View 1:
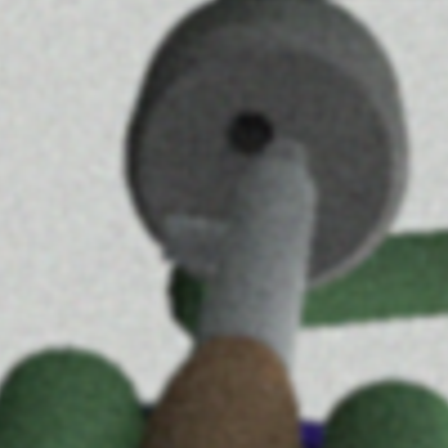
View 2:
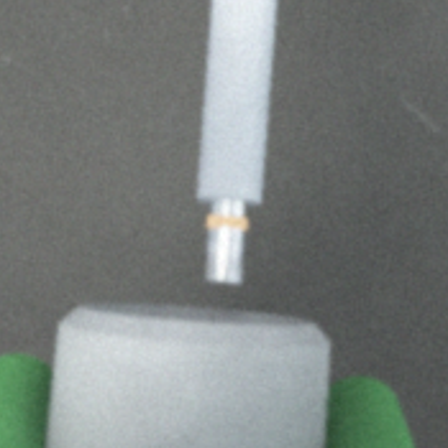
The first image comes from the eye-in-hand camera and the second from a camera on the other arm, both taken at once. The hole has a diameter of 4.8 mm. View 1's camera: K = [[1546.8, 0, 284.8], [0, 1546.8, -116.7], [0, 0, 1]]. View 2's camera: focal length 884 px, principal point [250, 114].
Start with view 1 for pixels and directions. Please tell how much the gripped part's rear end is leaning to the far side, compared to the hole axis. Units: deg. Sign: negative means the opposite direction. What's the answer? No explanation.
0

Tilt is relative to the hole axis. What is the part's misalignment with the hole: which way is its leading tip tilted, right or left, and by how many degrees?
Right, 4 degrees

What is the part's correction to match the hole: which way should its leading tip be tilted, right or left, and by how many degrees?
Left, 4 degrees
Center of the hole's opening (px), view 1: [249, 133]
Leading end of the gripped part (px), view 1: [284, 159]
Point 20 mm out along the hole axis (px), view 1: [240, 215]
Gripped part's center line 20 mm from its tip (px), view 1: [266, 244]
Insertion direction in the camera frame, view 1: [0.02, -0.19, 0.98]
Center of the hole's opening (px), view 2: [227, 314]
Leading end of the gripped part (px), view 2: [222, 282]
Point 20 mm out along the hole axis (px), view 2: [241, 137]
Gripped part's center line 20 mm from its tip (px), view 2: [236, 103]
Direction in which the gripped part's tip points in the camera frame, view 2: [-0.07, 0.97, -0.23]
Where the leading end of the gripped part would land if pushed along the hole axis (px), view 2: [219, 316]
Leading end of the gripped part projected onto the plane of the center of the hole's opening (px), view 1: [285, 146]

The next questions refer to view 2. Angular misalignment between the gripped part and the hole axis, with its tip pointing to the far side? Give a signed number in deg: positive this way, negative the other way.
-4
